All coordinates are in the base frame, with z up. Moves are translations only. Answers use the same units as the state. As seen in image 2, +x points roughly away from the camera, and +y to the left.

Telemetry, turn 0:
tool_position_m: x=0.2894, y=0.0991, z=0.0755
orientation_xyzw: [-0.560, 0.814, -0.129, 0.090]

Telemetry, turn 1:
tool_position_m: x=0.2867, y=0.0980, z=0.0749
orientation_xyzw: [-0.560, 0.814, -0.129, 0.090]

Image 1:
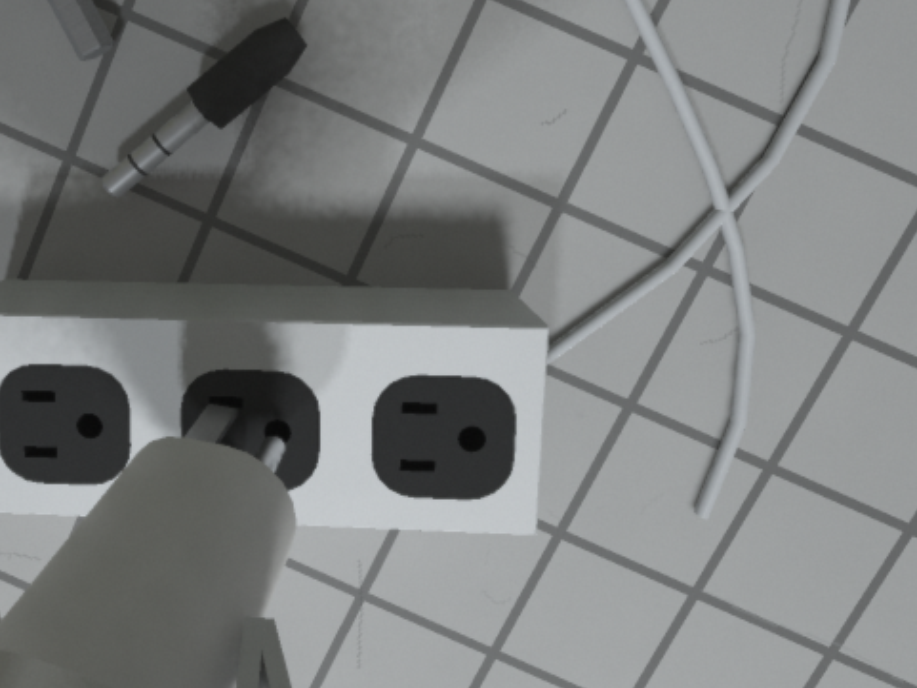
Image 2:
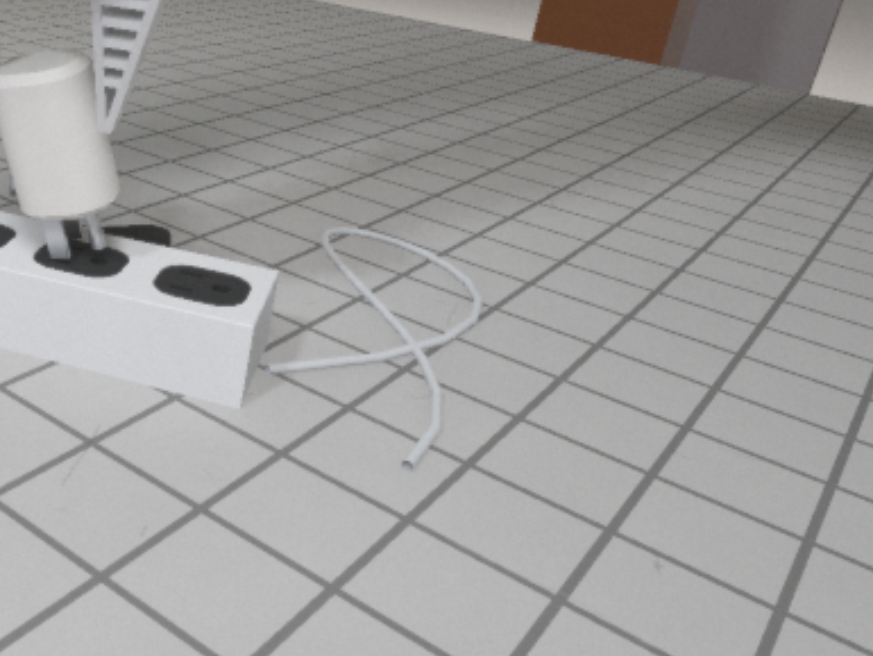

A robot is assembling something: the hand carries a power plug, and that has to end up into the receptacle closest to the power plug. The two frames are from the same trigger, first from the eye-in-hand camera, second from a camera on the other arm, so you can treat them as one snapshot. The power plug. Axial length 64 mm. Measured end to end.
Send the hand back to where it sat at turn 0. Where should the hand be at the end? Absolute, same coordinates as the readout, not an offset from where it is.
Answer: x=0.2894, y=0.0991, z=0.0755
